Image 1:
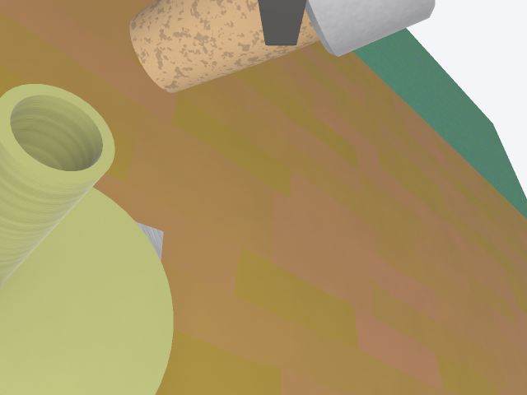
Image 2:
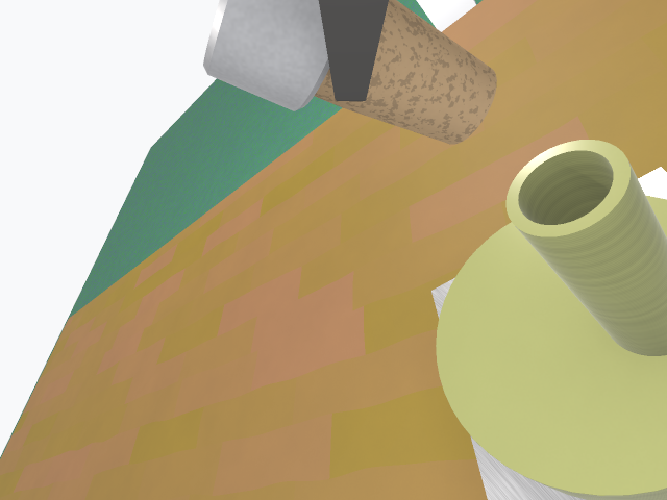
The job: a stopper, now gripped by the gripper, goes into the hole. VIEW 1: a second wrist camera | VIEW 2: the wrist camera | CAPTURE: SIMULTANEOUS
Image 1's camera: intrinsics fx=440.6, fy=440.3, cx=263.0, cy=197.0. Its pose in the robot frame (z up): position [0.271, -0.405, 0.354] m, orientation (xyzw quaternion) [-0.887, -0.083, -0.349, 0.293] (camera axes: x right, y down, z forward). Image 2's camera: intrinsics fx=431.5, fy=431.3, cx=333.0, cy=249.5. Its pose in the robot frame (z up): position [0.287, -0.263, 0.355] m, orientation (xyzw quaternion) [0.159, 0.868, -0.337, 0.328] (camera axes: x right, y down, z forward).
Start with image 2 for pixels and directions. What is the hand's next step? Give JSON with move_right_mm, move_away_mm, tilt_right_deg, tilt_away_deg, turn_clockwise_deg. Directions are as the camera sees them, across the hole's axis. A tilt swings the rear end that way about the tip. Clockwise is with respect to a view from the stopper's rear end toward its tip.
{"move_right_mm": 5.5, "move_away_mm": -1.0, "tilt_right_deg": 21, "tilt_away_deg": -2, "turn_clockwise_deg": 0}
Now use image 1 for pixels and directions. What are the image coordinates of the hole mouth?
[59, 132]
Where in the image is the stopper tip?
[157, 54]
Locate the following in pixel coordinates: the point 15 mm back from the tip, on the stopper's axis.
[228, 18]
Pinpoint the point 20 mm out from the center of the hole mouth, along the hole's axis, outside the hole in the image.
[100, 75]
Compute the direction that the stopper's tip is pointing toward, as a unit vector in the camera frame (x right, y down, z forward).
[-0.89, 0.29, 0.35]
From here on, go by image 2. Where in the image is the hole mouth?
[562, 187]
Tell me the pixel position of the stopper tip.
[467, 106]
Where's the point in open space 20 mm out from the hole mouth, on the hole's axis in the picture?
[523, 129]
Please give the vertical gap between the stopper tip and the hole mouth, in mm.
31.6 mm
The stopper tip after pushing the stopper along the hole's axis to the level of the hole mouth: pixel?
[537, 198]
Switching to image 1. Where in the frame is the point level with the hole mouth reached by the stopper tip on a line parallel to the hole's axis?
[83, 145]
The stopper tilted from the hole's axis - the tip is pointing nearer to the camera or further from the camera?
Nearer
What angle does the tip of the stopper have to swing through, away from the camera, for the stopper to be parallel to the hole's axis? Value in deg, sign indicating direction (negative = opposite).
5.0
